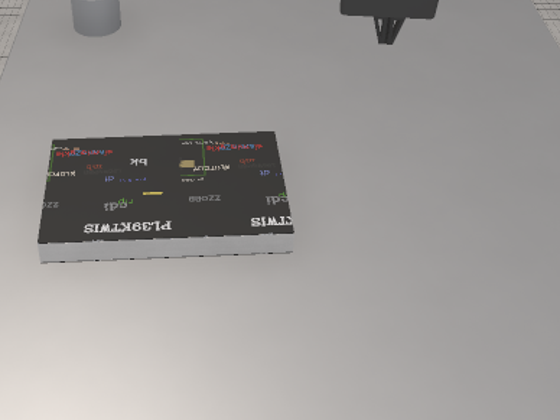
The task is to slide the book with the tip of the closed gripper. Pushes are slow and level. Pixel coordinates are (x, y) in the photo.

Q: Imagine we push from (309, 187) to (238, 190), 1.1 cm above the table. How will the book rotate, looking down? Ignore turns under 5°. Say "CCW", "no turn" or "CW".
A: no turn
